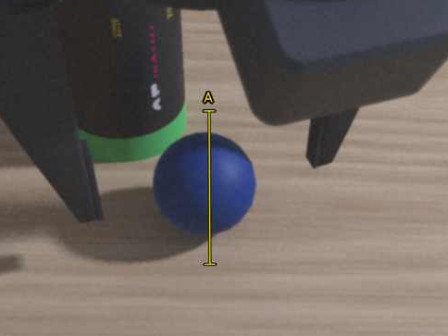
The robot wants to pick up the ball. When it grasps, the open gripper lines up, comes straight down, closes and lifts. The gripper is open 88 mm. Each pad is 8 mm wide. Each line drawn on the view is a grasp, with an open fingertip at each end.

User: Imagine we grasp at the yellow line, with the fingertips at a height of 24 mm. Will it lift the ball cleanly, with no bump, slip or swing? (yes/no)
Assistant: yes
